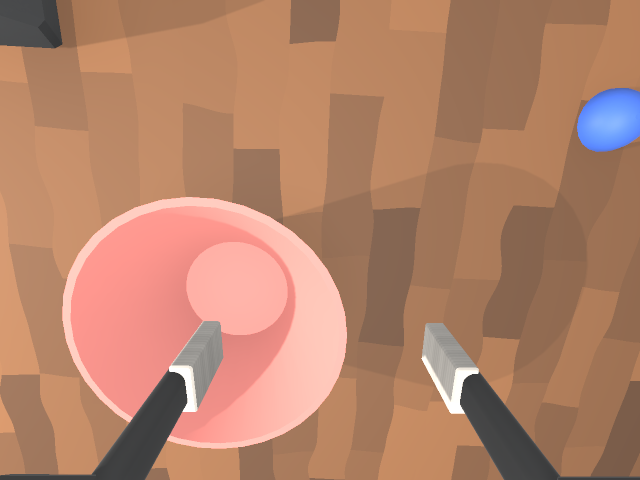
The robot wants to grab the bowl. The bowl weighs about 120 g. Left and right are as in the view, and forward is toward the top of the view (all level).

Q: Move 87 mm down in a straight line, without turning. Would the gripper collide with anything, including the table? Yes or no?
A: Yes
